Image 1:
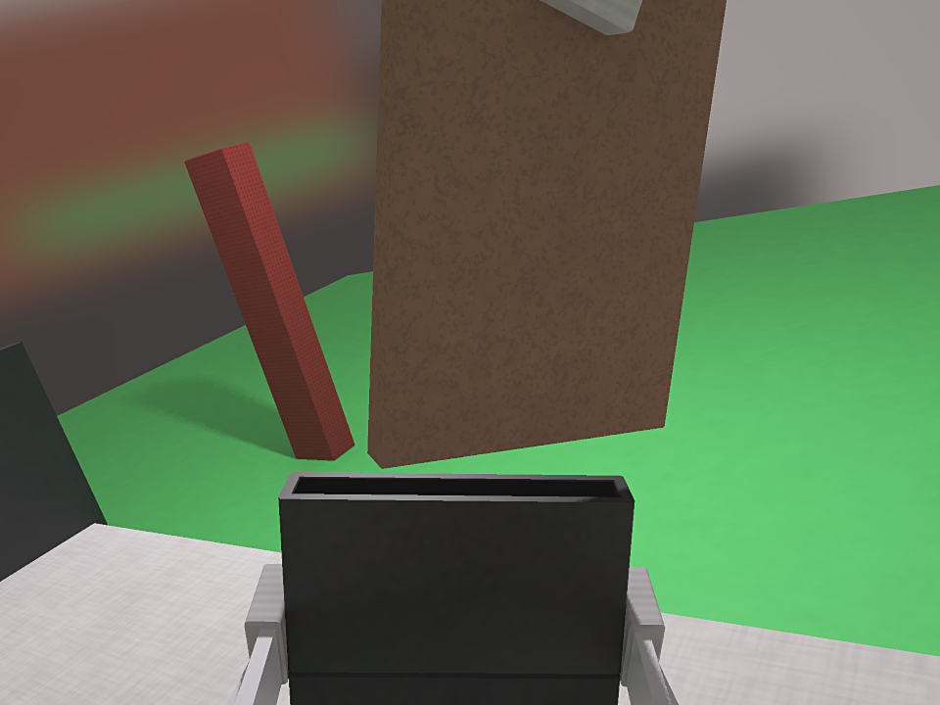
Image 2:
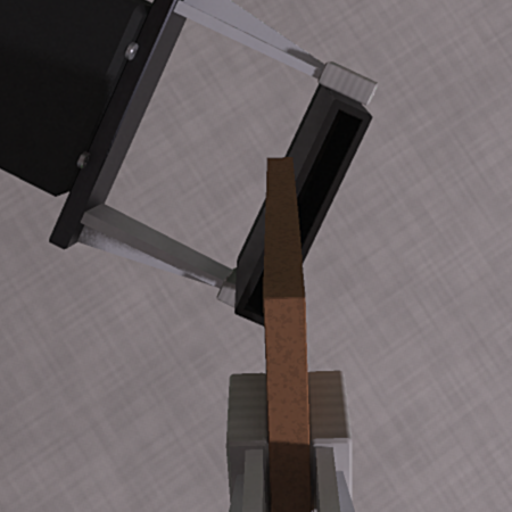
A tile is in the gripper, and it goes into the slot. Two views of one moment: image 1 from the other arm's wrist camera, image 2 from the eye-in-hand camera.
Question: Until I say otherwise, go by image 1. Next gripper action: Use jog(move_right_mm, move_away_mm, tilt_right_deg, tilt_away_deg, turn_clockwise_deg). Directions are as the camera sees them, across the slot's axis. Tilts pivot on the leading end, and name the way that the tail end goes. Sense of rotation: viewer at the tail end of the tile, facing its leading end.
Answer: jog(-12.2, -0.5, -3, 0, 27)

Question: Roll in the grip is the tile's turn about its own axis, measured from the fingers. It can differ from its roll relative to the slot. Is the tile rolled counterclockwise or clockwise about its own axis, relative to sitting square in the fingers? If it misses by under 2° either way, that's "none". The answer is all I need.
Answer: none

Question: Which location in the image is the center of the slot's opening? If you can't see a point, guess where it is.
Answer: (457, 486)

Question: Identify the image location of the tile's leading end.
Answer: (527, 440)

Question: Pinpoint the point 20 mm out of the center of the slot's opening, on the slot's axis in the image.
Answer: (458, 380)

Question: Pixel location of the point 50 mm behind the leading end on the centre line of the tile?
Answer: (554, 145)

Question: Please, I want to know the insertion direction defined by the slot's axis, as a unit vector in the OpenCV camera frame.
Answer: [-0.02, 0.96, 0.27]

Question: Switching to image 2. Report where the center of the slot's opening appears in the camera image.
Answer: (302, 216)

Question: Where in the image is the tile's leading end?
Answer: (283, 269)

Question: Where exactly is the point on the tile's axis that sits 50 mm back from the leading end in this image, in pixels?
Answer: (286, 365)

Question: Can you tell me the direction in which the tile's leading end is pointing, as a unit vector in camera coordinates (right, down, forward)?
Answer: [0.00, -0.18, 0.98]

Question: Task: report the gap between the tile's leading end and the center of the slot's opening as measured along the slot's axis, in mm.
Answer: 9.1 mm

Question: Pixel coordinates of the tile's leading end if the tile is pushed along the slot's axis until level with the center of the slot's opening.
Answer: (282, 258)

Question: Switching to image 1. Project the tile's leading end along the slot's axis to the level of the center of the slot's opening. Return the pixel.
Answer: (525, 487)
